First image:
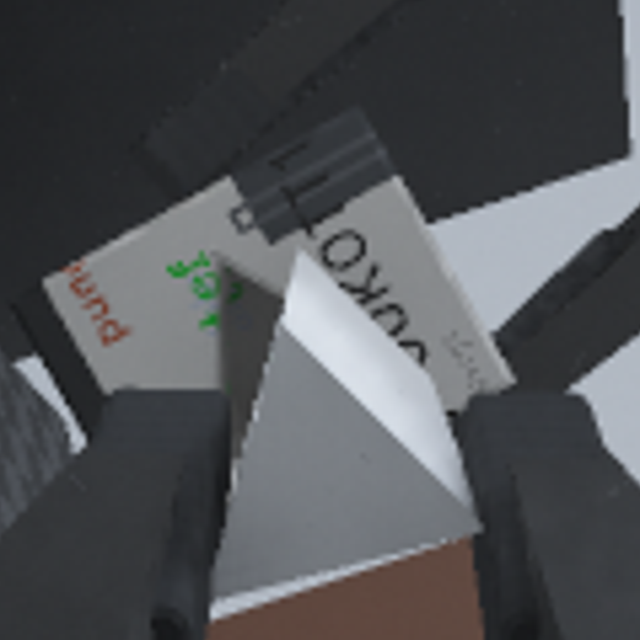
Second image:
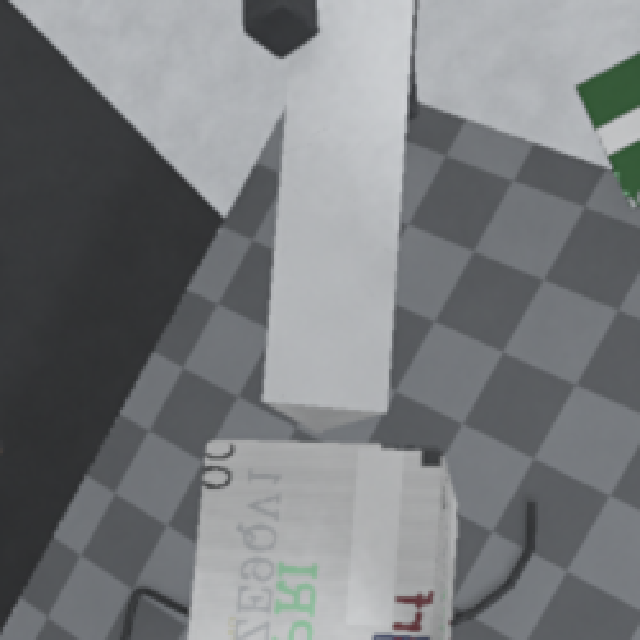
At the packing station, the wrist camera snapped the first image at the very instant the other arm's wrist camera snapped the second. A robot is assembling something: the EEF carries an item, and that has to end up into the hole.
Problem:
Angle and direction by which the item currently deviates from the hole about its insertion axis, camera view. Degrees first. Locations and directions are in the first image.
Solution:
15° clockwise

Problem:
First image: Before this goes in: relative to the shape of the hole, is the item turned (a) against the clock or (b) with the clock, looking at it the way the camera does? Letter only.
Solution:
b

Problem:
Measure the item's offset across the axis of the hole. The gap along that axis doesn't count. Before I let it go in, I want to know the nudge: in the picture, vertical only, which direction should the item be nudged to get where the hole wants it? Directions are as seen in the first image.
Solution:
Down

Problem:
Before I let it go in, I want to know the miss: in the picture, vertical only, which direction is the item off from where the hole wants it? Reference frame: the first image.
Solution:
Up

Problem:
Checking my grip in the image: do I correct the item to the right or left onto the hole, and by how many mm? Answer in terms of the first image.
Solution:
Left, 5.2 mm

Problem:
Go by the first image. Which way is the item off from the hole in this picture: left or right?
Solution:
right

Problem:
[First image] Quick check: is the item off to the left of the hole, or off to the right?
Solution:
It's off to the right.
